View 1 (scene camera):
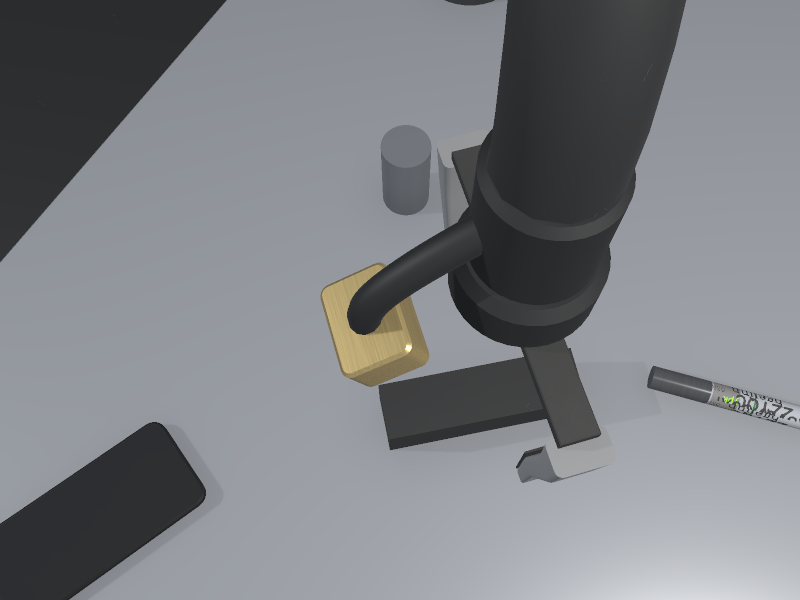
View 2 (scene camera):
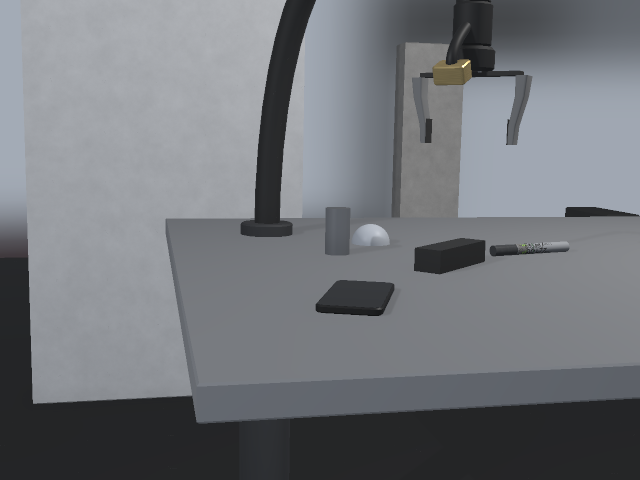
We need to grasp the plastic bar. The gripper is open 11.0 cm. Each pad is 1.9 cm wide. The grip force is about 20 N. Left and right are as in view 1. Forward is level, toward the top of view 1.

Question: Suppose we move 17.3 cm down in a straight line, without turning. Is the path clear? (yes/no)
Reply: no
